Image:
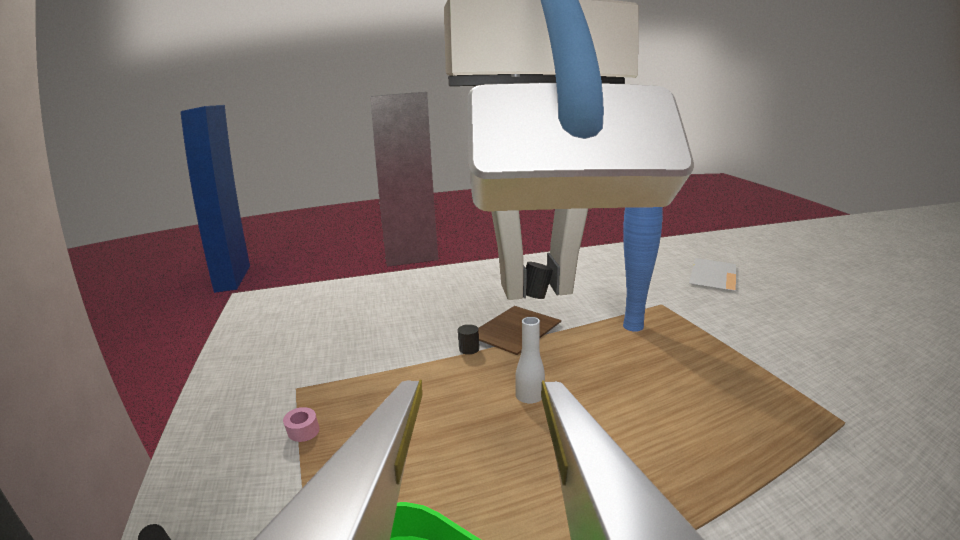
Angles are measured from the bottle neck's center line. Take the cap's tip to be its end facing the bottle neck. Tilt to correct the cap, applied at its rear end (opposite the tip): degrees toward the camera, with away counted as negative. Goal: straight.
11°
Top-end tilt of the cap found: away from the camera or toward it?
The top end is tilted 11° away from the camera.
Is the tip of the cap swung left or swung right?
It's swung left.
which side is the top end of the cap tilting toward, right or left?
right
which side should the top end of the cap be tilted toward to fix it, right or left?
left
